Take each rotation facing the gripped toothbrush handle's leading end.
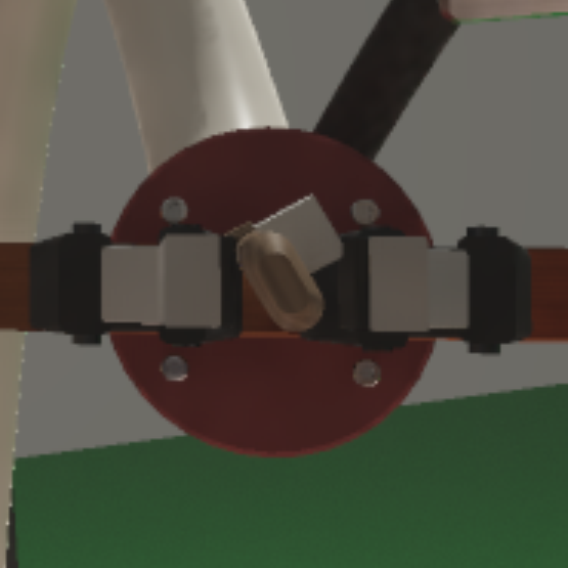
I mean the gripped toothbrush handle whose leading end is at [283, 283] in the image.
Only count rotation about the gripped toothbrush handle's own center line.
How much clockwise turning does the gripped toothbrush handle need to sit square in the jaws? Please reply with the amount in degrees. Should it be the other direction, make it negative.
+29.8
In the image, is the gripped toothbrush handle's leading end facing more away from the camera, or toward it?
Toward
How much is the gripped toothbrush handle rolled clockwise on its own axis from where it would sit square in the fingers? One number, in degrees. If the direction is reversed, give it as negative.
-29.8
